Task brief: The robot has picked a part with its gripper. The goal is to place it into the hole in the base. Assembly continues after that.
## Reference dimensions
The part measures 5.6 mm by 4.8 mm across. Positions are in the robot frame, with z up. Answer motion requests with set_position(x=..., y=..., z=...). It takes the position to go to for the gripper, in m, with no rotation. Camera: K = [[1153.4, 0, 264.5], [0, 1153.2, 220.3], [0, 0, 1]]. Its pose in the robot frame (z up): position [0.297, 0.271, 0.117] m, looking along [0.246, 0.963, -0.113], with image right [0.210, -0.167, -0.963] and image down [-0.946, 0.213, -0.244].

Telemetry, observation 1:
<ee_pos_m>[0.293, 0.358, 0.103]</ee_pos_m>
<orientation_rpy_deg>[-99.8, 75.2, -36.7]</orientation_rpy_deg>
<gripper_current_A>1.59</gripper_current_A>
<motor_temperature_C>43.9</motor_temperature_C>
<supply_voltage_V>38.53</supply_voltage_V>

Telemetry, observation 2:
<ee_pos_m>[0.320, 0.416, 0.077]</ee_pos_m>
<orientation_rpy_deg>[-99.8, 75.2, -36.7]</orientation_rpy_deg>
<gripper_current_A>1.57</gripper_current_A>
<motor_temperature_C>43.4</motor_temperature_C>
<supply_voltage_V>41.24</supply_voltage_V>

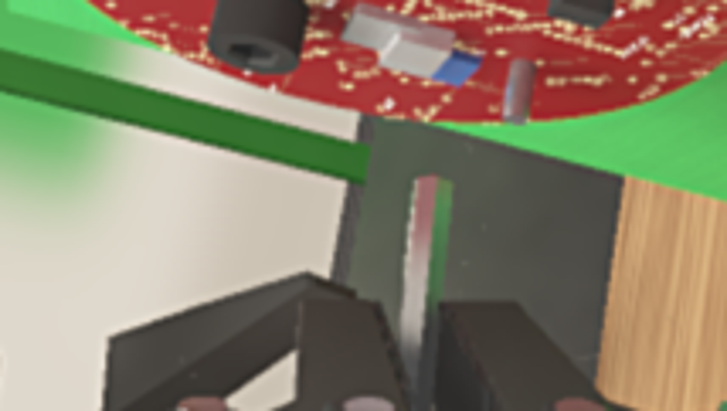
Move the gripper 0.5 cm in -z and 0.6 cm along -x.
set_position(x=0.314, y=0.416, z=0.072)
